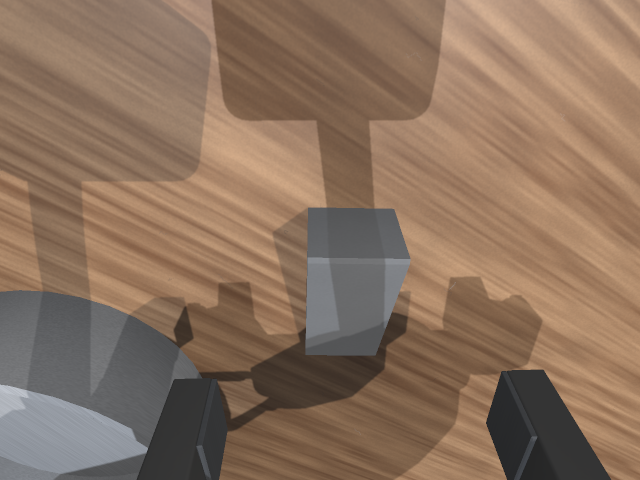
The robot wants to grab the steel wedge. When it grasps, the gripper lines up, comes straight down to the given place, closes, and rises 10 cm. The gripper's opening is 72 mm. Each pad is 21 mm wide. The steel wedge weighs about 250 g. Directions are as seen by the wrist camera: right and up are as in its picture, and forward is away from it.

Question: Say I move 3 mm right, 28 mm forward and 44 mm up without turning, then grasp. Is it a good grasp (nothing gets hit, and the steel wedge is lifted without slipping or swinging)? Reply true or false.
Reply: true
